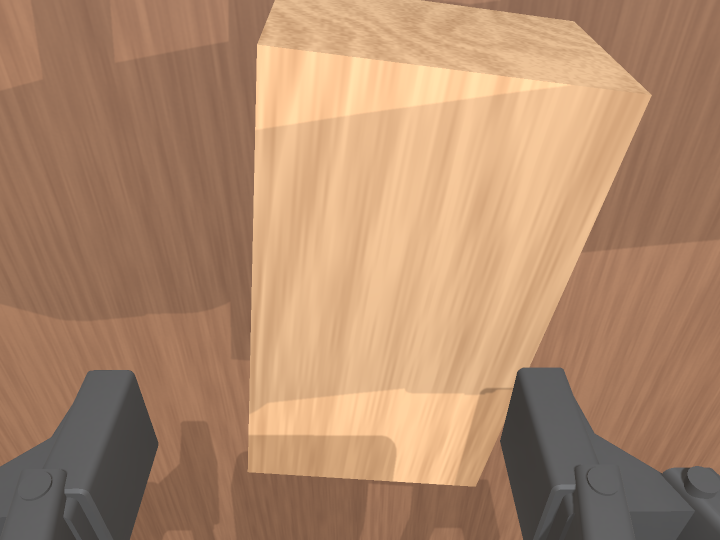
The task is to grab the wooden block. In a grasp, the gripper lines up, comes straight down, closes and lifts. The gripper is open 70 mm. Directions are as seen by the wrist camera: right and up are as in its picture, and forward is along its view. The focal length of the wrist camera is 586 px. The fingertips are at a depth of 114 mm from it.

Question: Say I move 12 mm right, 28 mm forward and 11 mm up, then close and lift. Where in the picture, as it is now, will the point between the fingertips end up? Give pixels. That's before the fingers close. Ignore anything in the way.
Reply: (384, 334)

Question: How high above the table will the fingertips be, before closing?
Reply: 25 mm

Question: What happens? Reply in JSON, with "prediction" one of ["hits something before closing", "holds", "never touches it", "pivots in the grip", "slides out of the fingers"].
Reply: {"prediction": "holds"}

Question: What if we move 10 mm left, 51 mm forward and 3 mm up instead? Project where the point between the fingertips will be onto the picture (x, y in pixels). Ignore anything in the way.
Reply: (302, 353)

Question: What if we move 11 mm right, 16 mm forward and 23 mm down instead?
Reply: (383, 491)

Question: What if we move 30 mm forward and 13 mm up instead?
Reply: (335, 327)

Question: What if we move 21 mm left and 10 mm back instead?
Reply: (208, 420)

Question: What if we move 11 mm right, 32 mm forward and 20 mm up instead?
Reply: (380, 297)

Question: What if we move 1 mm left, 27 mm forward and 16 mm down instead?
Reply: (332, 446)
